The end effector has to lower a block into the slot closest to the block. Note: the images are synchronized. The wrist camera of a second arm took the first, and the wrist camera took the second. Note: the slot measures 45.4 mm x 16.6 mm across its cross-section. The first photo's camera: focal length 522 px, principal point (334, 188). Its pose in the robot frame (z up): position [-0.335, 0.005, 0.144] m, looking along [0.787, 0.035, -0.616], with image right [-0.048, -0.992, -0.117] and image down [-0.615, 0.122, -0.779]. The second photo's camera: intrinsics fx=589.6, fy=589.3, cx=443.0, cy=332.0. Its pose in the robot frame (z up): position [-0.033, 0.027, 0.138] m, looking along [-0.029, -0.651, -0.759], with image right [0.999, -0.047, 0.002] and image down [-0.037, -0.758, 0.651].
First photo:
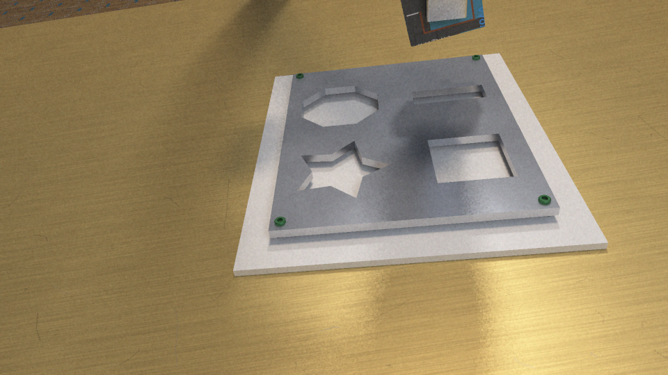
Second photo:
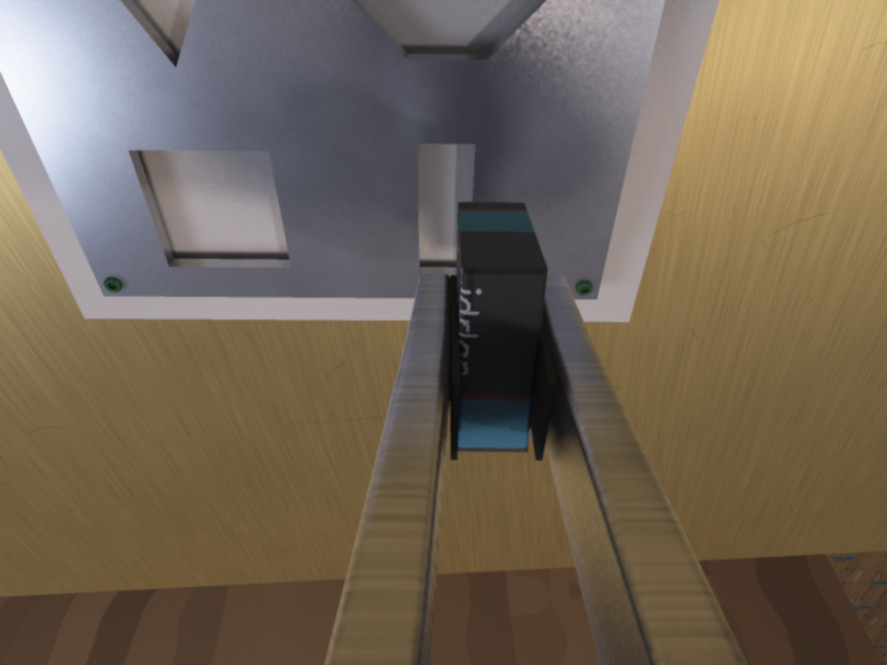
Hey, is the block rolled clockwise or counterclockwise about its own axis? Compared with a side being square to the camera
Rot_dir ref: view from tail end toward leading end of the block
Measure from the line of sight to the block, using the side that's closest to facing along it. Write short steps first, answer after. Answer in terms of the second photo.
Across its leading end, its midline runs from (459, 284) to (513, 285)
Square to the camera, that would run from (459, 288) to (513, 280)
So it's rolled about 10° clockwise
Answer: clockwise

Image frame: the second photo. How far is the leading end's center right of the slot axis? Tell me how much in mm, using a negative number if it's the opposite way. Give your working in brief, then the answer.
Leading end at (486, 284), slot at (445, 215)
Gap along the axis ≈ 37.2 mm
Pushed straight in, it lands at (479, 213)
Its miss has a component of 34.4 px right
Scale that way ≈ 3.24 px/mm
Offset = 34.4 / 3.24 = 10.6 mm
Answer: +10.6

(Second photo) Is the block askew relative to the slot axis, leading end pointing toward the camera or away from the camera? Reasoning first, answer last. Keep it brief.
If it were straight, the block would be seen about 36° from end-on
It's seen about 26° from end-on
Its tail end leans 36 - 26 = 10° toward the camera, so its leading end points away from the camera
Answer: away

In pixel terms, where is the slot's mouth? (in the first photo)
(448, 94)

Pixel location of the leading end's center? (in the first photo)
(445, 32)

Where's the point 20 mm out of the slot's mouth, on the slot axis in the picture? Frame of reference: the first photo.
(449, 65)

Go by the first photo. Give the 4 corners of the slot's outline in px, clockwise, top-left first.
(411, 91), (481, 84), (487, 96), (414, 104)

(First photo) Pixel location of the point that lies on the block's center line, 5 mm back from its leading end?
(444, 24)

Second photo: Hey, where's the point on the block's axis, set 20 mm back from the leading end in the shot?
(491, 322)

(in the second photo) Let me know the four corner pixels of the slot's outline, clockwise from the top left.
(416, 143), (475, 144), (469, 275), (419, 275)

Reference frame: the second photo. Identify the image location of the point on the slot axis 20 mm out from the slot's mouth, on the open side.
(445, 250)

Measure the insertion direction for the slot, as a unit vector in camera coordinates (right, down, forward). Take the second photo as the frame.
[0.00, -0.65, 0.76]

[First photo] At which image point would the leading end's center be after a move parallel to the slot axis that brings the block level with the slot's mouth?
(444, 86)
